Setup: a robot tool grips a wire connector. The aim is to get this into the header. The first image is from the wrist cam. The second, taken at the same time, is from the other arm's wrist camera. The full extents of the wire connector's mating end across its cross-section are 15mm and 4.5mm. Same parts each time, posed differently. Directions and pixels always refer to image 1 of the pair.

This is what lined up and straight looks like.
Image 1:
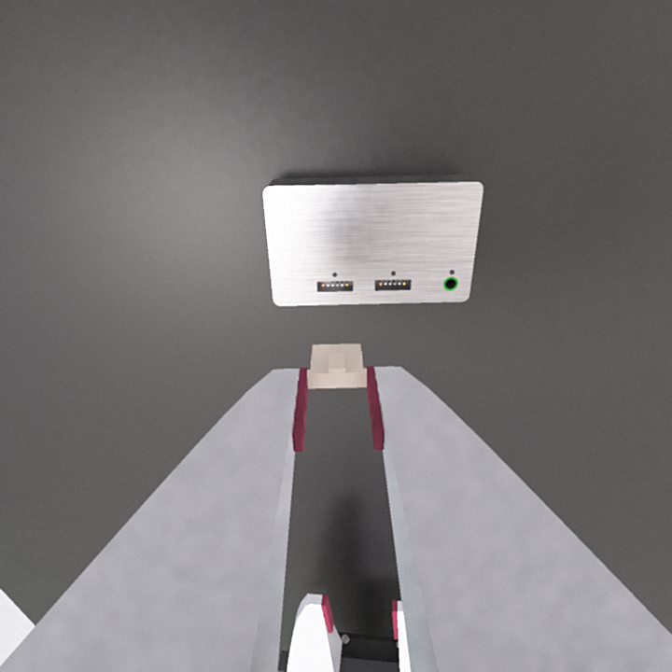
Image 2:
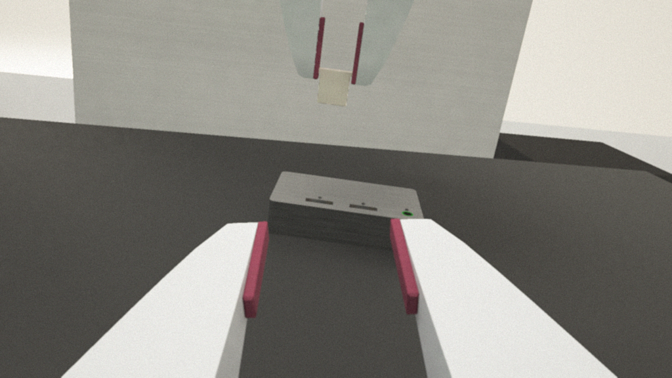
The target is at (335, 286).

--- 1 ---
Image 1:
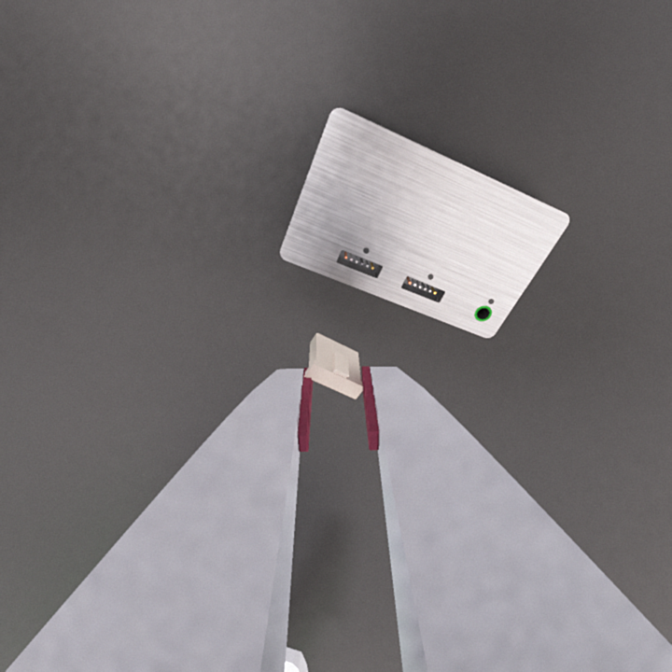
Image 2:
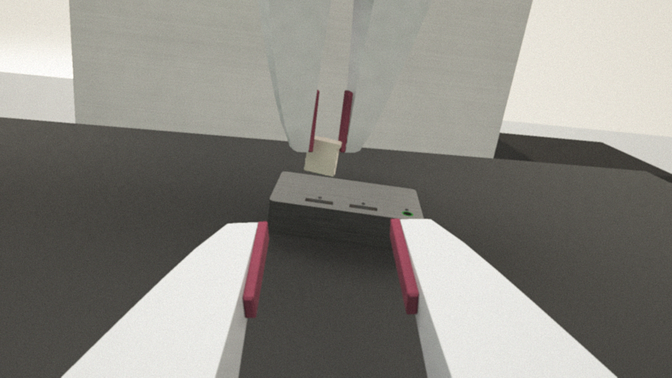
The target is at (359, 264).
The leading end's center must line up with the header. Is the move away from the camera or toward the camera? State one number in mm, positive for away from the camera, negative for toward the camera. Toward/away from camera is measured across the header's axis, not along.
-17.7

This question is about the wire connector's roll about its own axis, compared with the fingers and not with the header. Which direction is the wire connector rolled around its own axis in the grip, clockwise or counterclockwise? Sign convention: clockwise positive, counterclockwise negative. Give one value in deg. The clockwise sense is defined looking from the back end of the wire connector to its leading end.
+32
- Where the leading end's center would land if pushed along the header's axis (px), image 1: (333, 314)
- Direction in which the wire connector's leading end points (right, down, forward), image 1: [-0.02, -0.54, 0.84]
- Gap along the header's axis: 23.9 mm

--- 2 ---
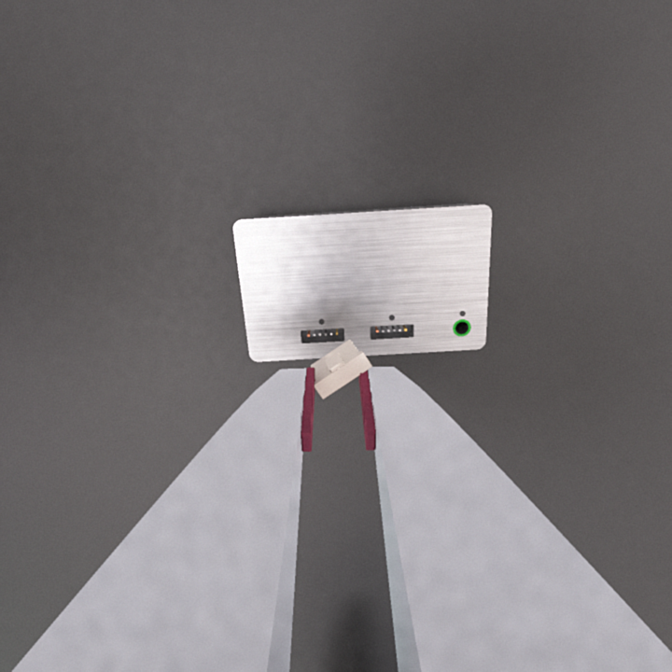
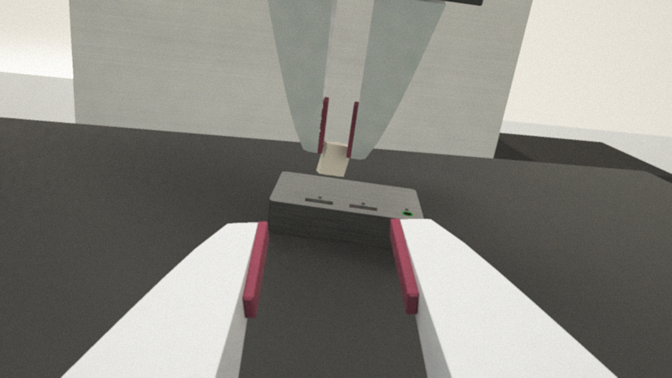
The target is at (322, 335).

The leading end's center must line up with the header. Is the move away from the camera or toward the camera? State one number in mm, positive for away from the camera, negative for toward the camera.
-1.4

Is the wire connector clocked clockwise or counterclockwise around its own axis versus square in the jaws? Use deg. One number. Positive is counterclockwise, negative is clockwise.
+31
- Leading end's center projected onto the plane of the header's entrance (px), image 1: (334, 340)
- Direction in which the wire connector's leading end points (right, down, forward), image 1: [-0.16, -0.25, 0.96]
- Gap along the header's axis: 17.2 mm

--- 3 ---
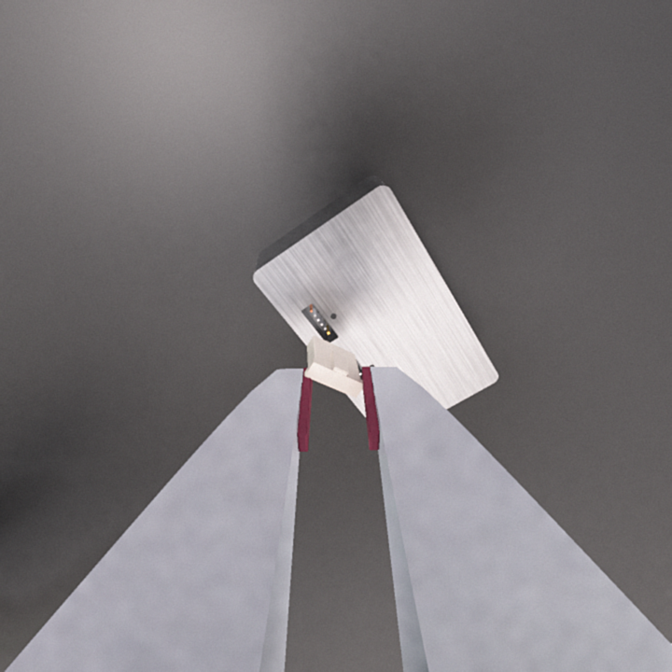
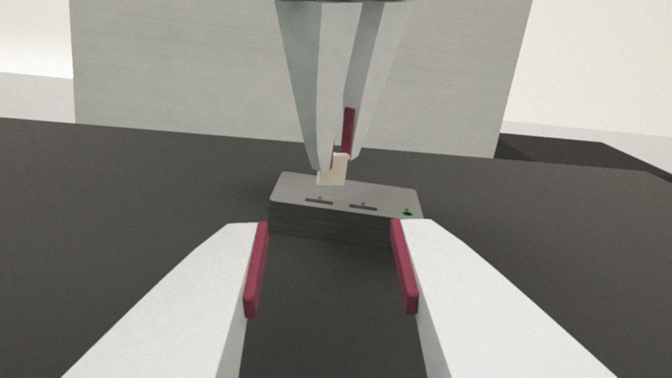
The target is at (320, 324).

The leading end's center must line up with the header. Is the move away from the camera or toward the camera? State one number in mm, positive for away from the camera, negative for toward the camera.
-4.1

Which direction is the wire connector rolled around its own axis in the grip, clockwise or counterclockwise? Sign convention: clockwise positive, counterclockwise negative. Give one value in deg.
+31
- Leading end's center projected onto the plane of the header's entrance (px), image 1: (328, 334)
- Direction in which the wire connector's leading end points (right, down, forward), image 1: [-0.08, -0.47, 0.88]
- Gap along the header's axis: 10.6 mm
